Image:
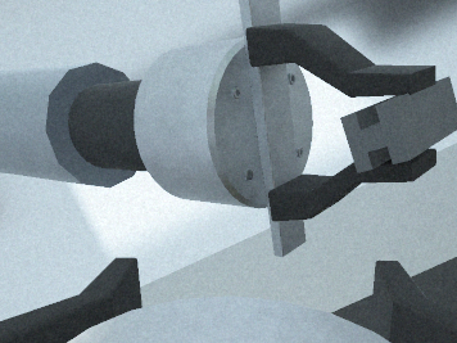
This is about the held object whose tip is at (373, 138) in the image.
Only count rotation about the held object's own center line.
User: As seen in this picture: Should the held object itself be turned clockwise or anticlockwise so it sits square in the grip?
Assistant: clockwise
